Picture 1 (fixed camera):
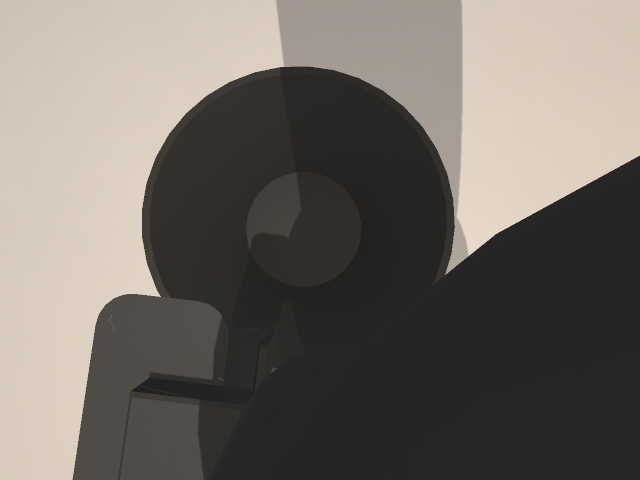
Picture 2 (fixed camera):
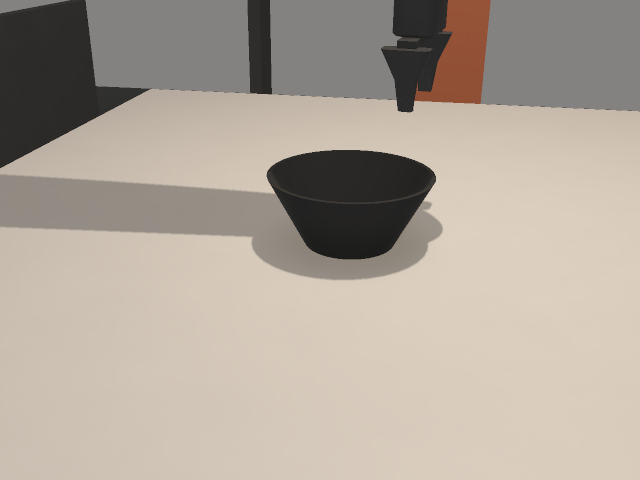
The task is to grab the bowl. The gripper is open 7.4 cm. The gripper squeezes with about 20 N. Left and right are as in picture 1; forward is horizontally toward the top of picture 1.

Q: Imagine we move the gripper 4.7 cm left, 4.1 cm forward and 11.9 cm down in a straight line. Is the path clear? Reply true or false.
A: false
